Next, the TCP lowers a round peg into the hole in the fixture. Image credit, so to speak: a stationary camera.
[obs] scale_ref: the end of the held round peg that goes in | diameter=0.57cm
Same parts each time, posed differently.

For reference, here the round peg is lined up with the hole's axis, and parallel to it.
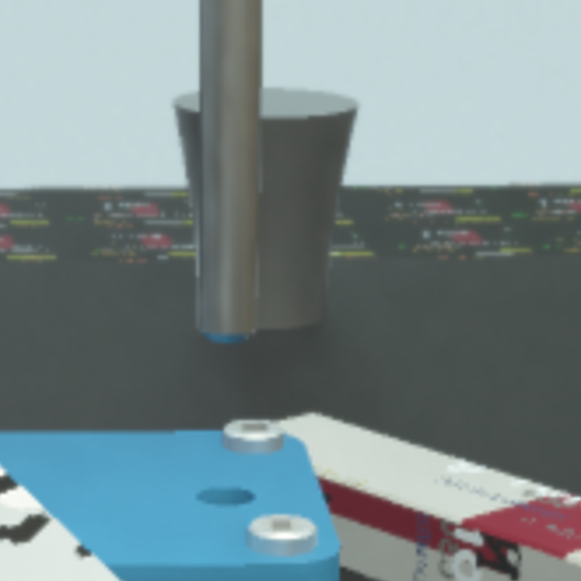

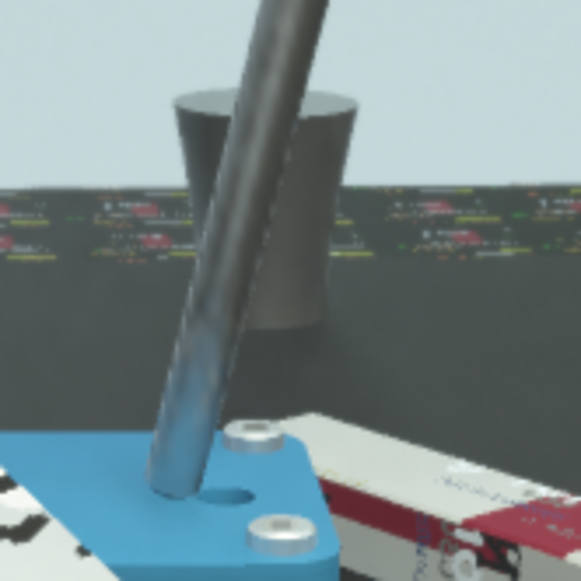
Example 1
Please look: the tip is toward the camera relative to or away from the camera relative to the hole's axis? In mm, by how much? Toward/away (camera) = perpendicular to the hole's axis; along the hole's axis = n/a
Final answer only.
Toward, 1.1 mm
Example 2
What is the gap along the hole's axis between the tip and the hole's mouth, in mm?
1.1 mm

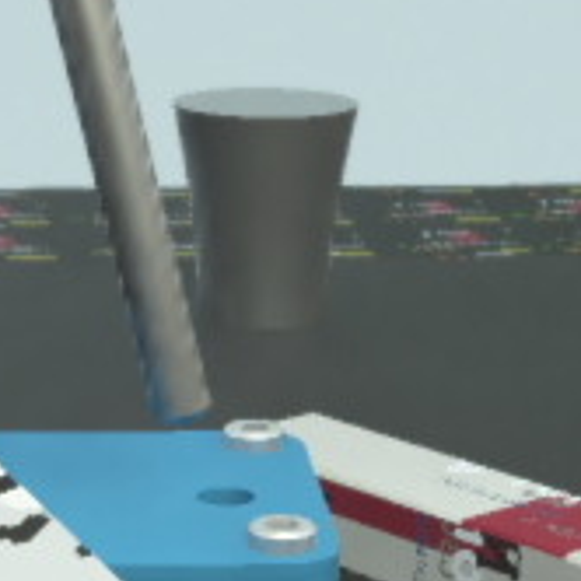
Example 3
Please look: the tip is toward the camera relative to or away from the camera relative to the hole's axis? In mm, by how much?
Toward, 2.3 mm
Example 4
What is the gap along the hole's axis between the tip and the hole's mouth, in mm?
8.3 mm
